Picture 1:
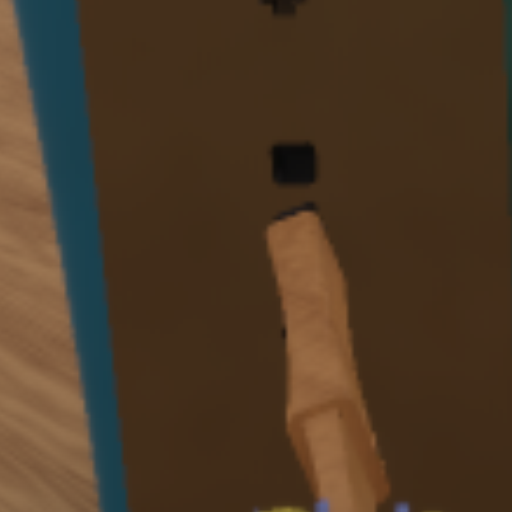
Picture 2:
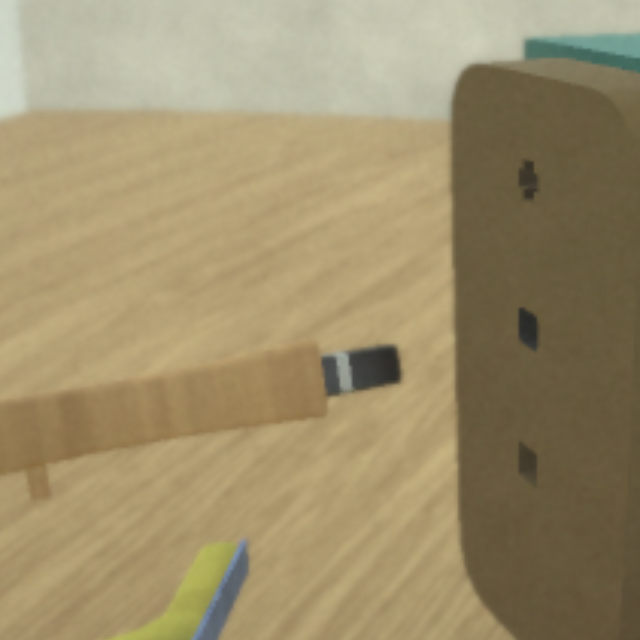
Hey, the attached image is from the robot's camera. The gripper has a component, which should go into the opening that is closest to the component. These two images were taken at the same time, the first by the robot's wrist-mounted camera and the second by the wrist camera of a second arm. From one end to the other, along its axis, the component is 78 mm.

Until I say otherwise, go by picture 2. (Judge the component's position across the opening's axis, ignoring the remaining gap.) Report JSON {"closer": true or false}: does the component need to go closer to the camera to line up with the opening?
{"closer": false}
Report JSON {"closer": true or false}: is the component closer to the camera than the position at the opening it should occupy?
{"closer": true}
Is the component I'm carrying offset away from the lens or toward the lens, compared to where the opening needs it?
It's offset toward the lens.
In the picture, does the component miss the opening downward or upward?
It misses downward in the picture.
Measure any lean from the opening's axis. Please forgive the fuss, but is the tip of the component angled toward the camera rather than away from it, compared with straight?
No
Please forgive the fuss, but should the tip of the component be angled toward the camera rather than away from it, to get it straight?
Yes
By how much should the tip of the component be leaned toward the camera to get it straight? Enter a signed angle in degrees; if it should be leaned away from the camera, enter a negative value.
8°
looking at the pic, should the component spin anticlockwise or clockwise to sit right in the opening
clockwise
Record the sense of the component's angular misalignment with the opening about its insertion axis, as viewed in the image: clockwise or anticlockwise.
anticlockwise
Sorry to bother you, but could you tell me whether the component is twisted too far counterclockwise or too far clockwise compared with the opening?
Counterclockwise
